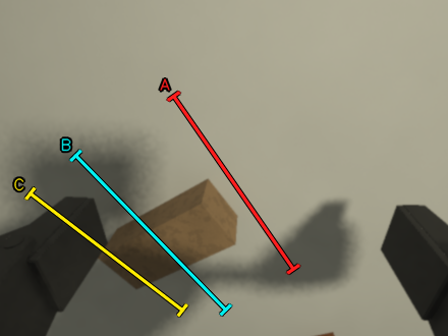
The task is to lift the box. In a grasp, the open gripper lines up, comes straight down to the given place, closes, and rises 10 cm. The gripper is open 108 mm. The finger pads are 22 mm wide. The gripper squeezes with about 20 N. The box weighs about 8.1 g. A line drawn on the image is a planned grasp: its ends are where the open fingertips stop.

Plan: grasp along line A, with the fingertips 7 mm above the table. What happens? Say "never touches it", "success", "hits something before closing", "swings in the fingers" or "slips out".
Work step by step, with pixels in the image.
Open fingertips: (173, 96) and (293, 269)
Way in: clear.
The fingers overlap it by 14 mm from their tips.
They meet a corner or a slope.
That's too steep for friction to hold.
Answer: slips out
